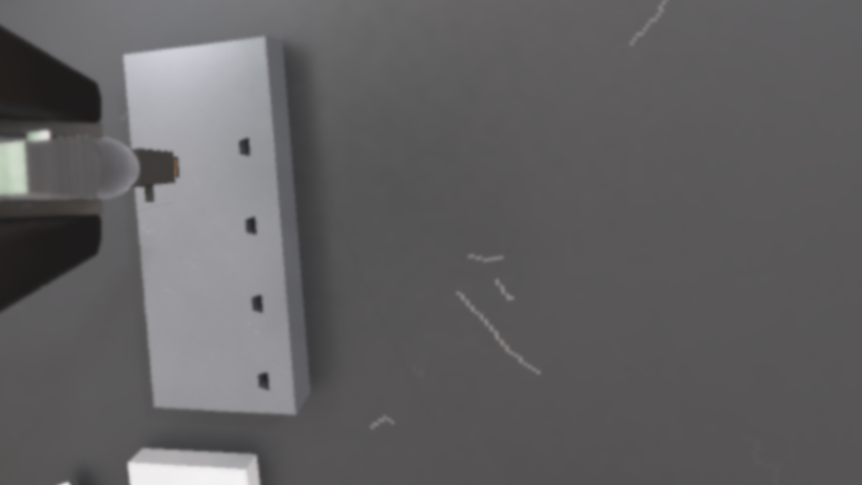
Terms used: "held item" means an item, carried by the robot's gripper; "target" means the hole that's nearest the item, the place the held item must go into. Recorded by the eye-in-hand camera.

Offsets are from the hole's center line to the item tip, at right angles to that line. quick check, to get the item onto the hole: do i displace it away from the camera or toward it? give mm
toward the camera, 3.0 mm
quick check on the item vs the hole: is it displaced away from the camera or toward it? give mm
away from the camera, 3.0 mm
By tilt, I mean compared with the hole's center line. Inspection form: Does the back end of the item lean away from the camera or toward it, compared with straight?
The back end leans 11° toward the camera.
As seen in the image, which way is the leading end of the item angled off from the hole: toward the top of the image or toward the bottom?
bottom
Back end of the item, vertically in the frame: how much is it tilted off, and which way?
2°, up
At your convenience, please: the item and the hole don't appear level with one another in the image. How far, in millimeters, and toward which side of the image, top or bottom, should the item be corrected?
Toward the top, 0.9 mm
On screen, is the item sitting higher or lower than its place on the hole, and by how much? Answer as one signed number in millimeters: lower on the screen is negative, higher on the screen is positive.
-0.9 mm
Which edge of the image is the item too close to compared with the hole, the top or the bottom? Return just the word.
bottom
